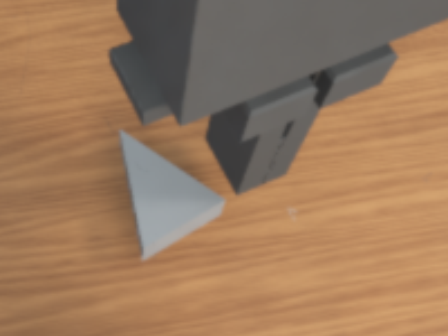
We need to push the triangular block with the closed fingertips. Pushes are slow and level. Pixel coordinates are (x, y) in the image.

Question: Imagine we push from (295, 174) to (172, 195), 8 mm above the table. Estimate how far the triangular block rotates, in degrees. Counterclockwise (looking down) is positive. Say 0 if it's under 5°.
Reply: -28
